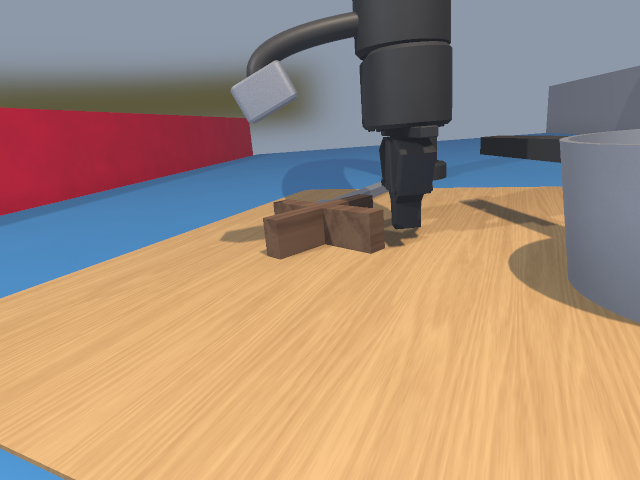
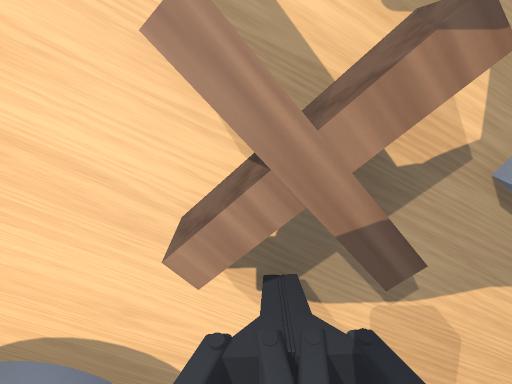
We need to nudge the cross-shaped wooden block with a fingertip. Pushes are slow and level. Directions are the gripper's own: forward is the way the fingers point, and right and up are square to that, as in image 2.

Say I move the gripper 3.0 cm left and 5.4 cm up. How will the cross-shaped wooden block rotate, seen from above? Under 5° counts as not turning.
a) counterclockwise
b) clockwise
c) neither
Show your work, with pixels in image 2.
The push goes from (279, 291) to (189, 164).
In image 2, it goes mostly up.
The center of mass is at (302, 155). Projected to the push's height, it's at (299, 149).
The push's line passes left of the center of mass.
Pushing up, left of the center of mass, turns it clockwise.
Answer: b
